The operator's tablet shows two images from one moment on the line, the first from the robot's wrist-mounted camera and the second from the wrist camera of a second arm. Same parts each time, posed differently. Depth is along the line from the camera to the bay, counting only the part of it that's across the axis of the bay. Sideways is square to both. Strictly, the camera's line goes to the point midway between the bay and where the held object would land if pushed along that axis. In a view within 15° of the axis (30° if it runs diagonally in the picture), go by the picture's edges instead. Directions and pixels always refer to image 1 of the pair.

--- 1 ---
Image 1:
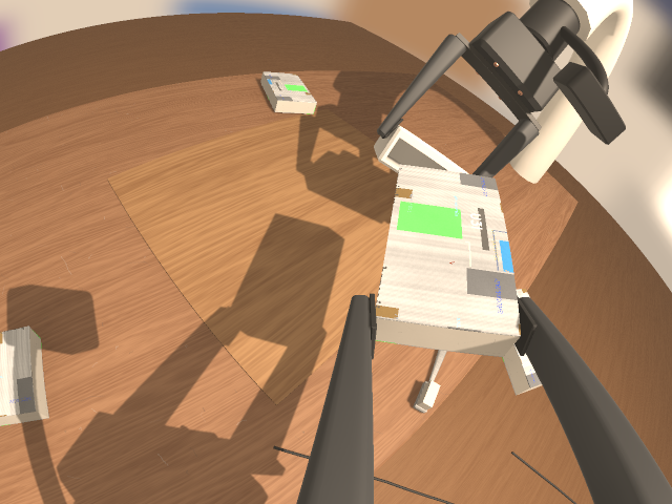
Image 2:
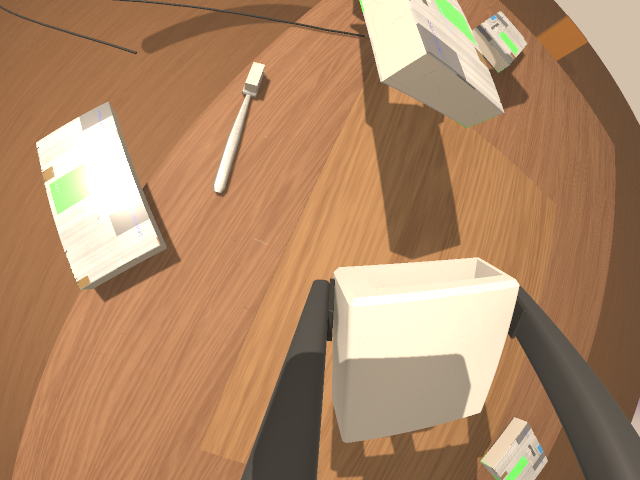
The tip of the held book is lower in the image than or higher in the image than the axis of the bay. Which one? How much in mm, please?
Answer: higher, 5.1 mm

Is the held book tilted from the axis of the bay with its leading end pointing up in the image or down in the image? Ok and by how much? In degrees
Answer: up, 21.6°

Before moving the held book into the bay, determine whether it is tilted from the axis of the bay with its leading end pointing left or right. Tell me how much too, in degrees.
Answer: right, 9.9°

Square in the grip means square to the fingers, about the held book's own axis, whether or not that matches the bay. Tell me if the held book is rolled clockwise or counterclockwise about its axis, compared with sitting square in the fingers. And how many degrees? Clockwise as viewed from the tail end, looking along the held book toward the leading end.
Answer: counterclockwise, 1.9°

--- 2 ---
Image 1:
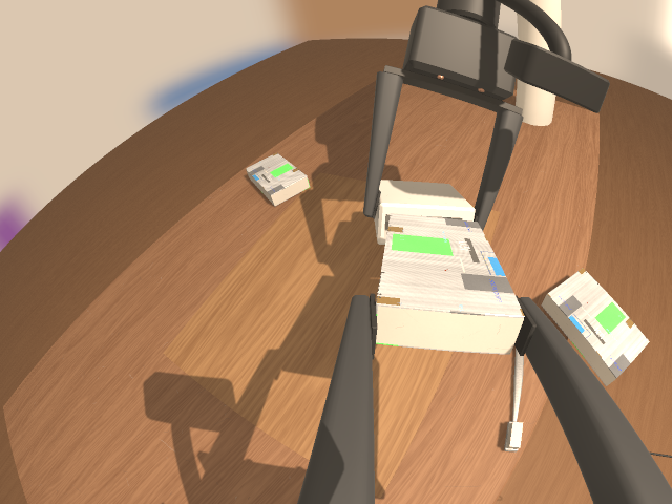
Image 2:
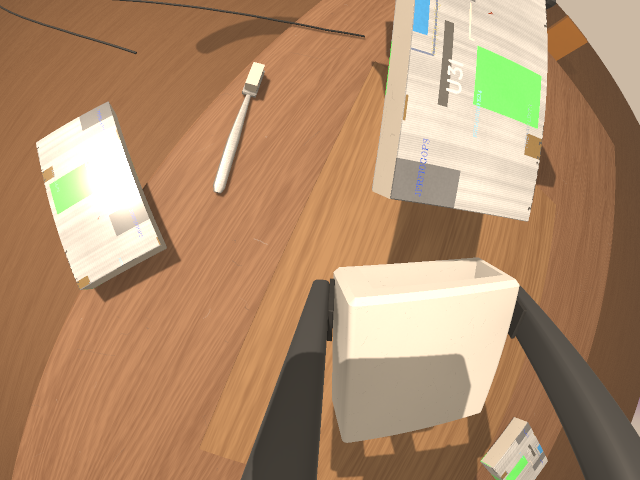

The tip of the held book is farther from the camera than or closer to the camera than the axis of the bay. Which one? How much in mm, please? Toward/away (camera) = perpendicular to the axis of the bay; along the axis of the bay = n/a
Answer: closer, 9.4 mm

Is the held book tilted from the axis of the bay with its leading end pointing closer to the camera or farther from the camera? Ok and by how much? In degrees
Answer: farther, 4.4°

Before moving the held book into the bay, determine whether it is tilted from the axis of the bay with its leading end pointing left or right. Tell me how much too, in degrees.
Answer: right, 6.6°

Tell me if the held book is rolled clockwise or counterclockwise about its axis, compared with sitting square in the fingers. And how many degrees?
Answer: 0.0°

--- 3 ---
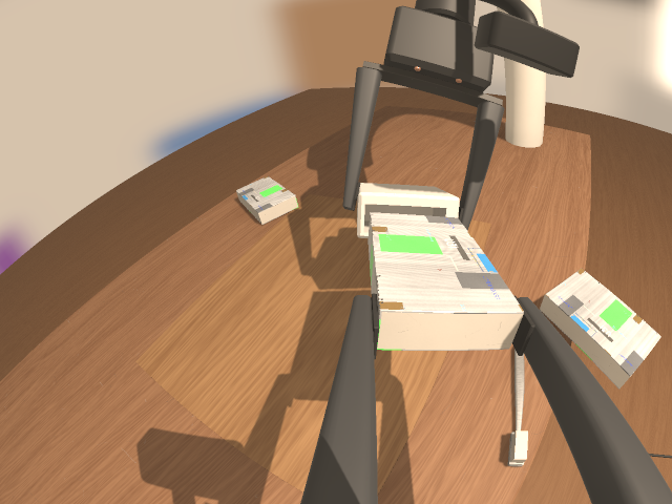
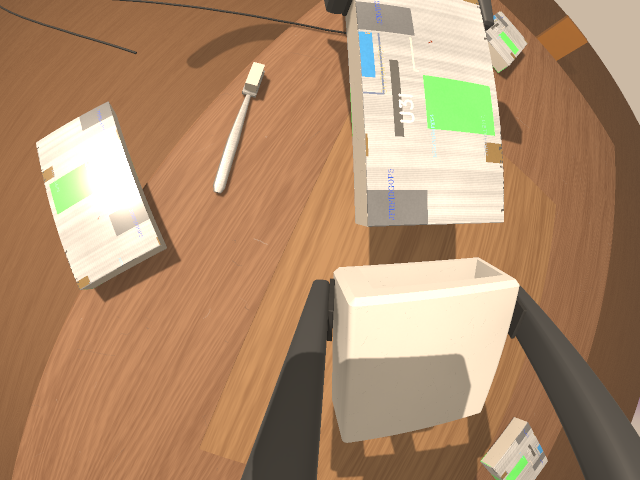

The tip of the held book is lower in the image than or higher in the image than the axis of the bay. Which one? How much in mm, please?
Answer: lower, 1.8 mm

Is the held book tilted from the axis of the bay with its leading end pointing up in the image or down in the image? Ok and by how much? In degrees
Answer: up, 9.1°

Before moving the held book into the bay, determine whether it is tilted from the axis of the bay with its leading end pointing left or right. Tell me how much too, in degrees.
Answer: 0.0°

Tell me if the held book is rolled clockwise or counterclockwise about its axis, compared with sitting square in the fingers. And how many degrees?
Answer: clockwise, 0.9°
